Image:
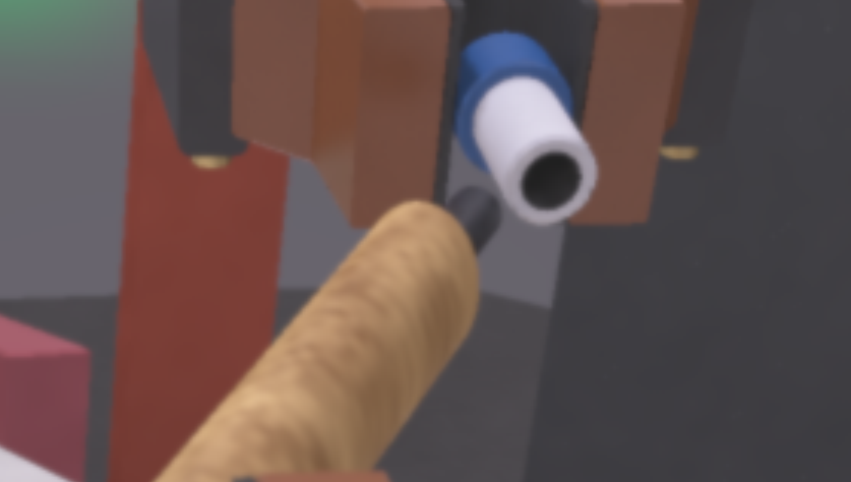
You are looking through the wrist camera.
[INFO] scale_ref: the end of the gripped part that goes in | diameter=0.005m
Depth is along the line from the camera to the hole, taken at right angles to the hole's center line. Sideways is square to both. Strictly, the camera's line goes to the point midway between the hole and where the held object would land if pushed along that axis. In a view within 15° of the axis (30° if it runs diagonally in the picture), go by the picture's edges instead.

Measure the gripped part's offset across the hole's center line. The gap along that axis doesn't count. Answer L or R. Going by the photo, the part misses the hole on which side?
L
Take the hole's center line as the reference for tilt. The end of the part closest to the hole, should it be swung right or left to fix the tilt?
It should be swung left.
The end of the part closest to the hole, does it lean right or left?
It leans right.
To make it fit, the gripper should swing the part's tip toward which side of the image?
Left
